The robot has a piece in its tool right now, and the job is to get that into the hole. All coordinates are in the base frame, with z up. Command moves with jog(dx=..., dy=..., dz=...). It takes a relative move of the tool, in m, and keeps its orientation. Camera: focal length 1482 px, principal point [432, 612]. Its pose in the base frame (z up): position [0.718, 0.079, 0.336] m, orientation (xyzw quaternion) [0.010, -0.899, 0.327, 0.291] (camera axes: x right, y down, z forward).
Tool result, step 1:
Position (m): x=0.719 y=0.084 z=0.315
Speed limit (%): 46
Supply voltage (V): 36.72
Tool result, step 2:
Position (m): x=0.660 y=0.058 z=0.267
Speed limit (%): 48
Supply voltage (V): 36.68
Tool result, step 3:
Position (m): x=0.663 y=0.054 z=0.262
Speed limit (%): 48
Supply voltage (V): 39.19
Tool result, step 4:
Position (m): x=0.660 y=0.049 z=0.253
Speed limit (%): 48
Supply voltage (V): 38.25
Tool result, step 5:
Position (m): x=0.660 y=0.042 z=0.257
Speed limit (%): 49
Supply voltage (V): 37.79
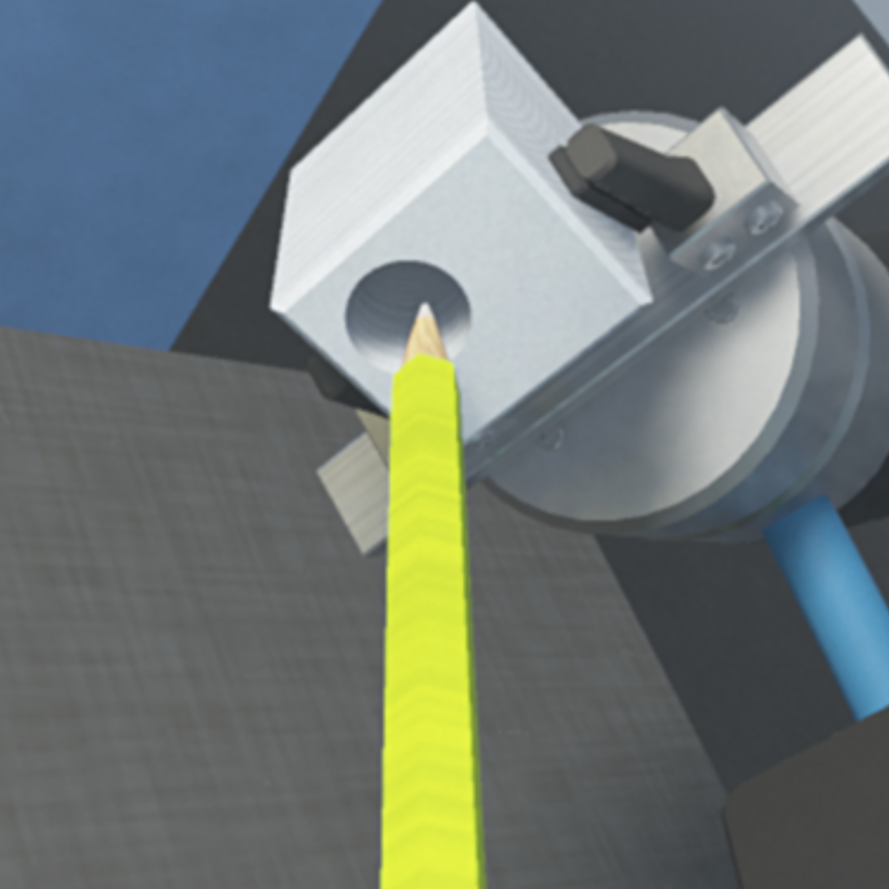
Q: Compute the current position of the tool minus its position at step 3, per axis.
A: x=-0.003 y=-0.012 z=-0.005
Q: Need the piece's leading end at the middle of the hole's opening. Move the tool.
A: jog(dx=0.000, dy=-0.002, dz=-0.004)
